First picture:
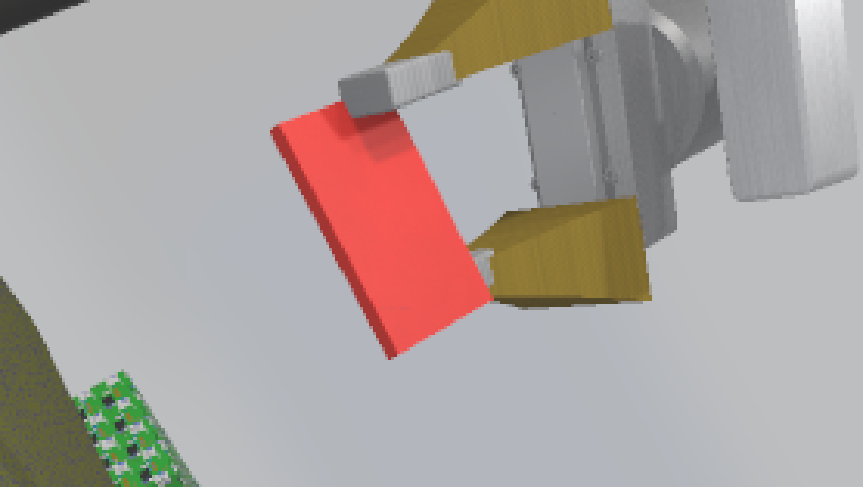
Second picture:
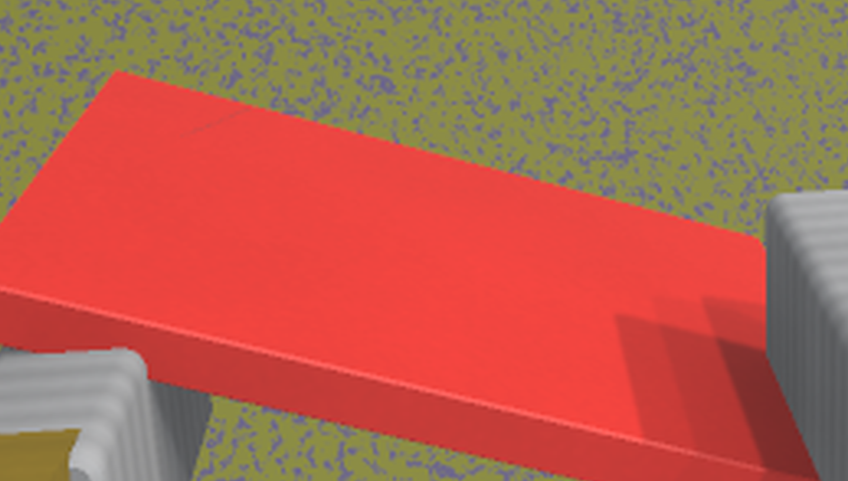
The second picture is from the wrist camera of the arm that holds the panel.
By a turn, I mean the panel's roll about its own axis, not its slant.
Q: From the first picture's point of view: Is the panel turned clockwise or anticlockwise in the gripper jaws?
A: anticlockwise

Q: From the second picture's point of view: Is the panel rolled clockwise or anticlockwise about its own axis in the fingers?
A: clockwise

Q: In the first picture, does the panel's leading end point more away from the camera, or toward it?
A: toward

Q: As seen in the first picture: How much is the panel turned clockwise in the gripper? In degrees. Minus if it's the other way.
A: -19

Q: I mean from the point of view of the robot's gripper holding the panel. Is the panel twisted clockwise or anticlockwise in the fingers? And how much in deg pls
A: 19° clockwise
